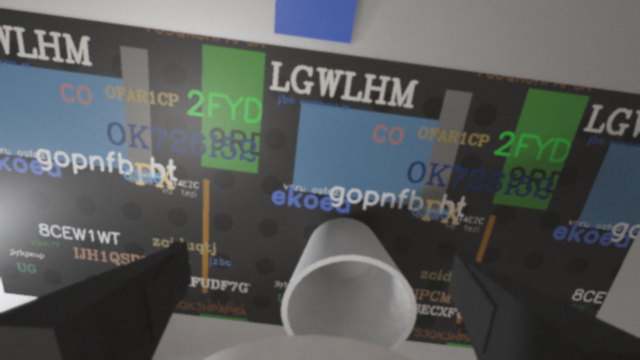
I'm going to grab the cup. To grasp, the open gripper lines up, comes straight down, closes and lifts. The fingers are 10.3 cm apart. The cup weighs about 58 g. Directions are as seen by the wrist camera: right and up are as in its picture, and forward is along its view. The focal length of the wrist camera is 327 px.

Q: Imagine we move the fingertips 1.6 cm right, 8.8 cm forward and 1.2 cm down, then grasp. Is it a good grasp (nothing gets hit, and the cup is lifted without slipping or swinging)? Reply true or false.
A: true
